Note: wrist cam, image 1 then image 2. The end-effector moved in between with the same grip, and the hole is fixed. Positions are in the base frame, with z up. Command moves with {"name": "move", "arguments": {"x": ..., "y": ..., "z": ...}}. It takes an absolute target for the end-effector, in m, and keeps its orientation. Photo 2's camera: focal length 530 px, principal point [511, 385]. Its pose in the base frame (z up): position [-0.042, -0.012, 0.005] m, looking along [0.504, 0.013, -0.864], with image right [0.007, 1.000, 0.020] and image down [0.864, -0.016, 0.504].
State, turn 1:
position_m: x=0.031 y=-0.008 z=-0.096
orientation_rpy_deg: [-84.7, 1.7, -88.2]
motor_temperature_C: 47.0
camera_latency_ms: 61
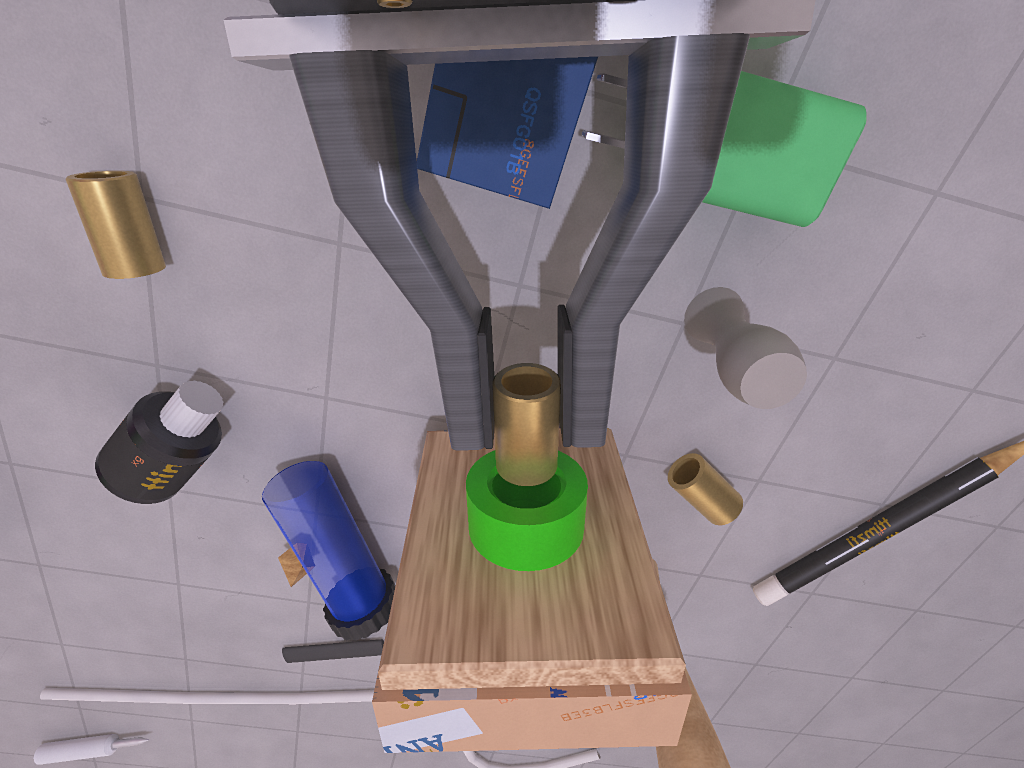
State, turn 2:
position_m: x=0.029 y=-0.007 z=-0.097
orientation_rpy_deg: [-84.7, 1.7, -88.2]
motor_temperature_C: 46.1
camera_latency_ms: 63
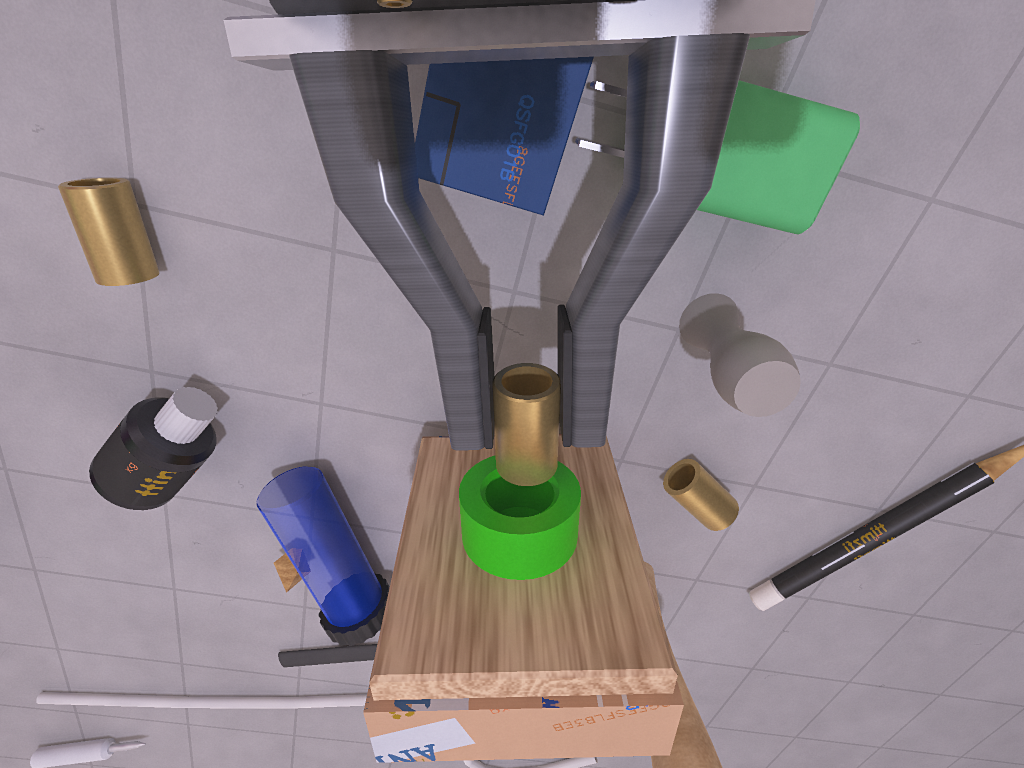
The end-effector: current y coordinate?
-0.007 m
